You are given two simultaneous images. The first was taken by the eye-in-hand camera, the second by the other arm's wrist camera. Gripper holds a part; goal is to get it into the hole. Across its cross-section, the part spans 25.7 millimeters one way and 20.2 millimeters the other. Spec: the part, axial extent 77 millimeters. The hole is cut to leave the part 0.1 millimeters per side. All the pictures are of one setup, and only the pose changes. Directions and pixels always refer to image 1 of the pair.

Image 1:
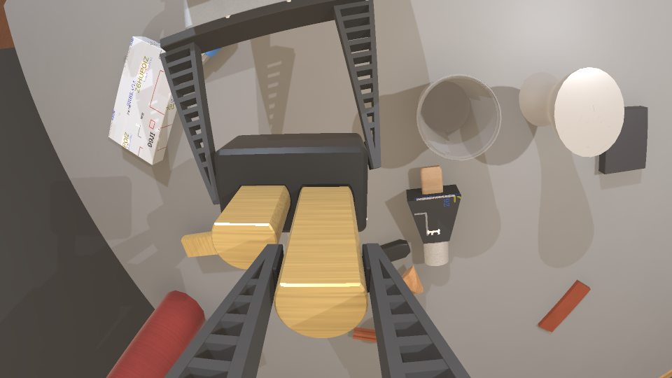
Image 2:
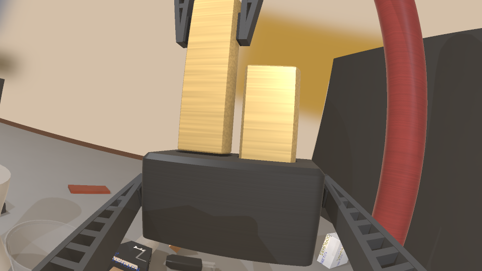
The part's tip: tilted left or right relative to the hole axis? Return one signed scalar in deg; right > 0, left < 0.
0
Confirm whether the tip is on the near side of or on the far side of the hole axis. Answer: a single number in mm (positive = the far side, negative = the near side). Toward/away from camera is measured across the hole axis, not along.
0.0
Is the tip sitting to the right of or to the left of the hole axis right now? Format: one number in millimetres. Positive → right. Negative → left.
0.0
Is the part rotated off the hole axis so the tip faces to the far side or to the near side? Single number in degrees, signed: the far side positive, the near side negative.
0
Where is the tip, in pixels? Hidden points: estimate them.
[325, 201]

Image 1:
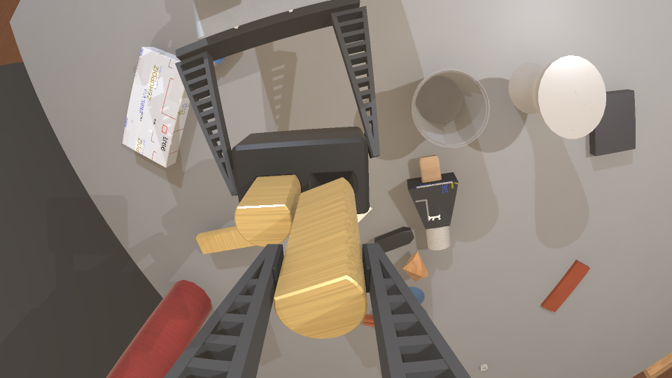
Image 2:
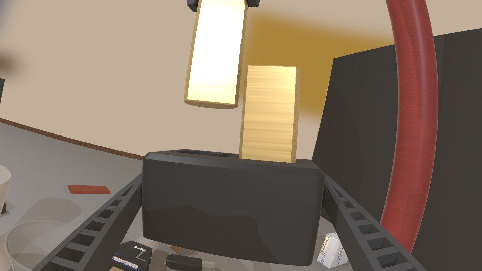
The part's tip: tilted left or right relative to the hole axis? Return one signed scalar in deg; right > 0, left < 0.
1
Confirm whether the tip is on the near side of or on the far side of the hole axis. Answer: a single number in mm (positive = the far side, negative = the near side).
-1.9
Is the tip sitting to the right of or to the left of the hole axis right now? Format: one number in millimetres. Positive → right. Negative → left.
-2.4
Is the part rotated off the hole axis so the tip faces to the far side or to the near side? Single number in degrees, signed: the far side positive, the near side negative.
-2
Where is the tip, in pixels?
[327, 198]

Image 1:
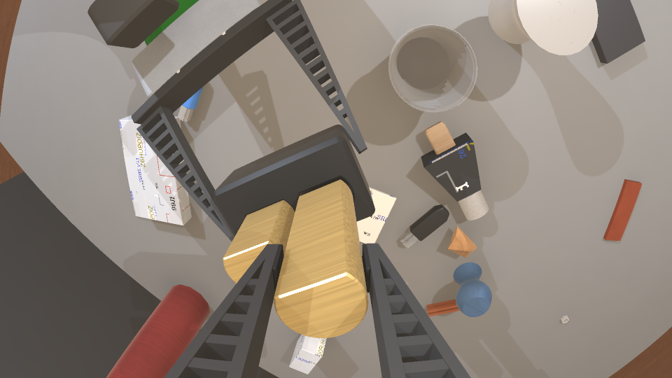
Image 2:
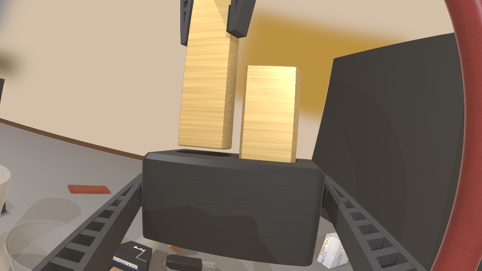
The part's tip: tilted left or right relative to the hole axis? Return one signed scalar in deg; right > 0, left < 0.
0
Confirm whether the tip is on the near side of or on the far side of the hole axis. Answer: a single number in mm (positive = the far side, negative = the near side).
0.0
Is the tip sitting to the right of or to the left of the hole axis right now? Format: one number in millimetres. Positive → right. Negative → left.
0.0
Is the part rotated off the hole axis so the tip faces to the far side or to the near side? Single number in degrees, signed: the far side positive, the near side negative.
0
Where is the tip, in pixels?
[325, 201]

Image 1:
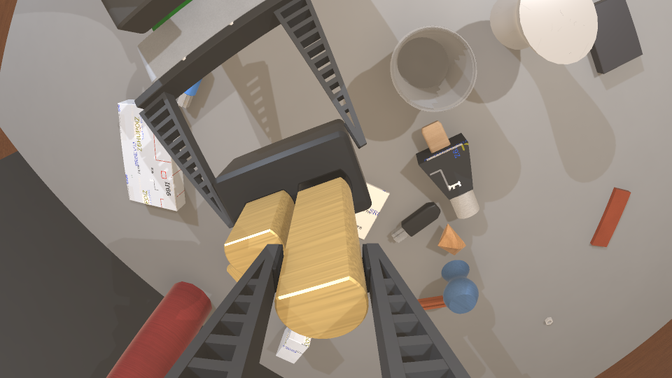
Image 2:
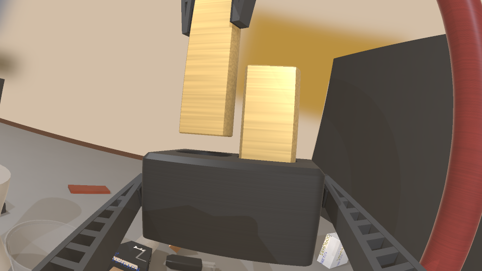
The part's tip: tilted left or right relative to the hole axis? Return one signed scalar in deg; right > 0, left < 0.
0
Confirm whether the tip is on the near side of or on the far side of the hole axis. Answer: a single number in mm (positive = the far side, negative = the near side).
0.1
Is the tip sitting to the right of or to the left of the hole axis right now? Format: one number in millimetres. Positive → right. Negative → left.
-0.1
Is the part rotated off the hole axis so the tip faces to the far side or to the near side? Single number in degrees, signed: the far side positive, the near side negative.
0
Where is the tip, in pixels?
[324, 197]

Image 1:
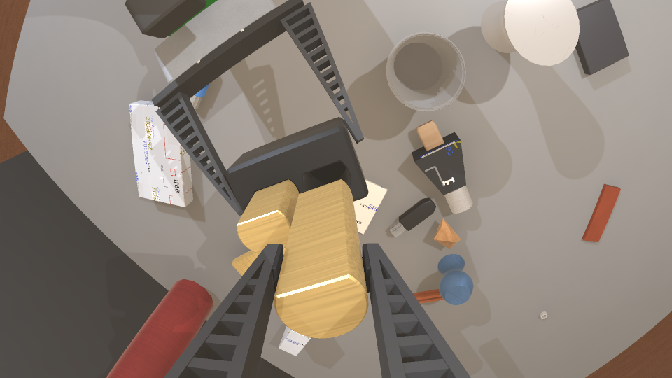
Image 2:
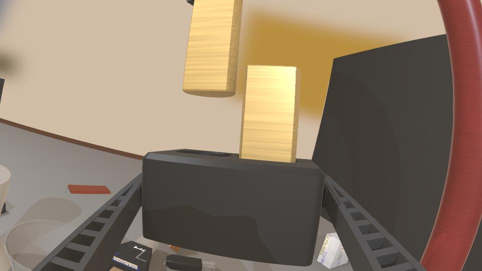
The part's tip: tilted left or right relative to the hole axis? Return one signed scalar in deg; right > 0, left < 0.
0
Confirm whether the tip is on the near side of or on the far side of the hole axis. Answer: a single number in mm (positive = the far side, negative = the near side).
0.0
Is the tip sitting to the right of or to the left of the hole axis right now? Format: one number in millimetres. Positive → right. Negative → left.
0.0
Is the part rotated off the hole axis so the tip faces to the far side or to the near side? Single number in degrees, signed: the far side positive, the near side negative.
0
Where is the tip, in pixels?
[325, 199]
